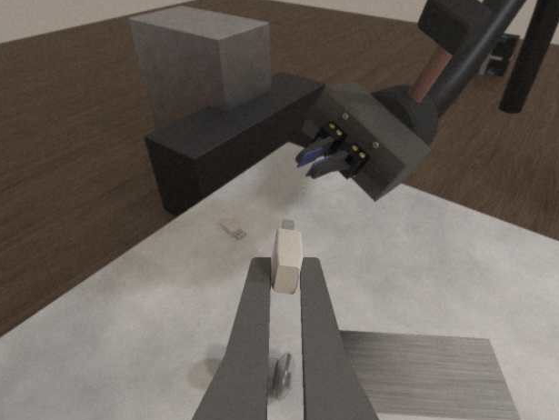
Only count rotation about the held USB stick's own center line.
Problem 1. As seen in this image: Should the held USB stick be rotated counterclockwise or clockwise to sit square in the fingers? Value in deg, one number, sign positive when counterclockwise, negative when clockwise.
9.3

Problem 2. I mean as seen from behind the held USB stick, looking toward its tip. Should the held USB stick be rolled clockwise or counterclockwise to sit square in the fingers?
Counterclockwise

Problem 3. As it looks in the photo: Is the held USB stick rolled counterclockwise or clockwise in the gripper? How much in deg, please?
Clockwise, 9.3°

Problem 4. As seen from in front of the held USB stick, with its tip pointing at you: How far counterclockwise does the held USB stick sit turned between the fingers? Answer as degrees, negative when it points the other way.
9.3
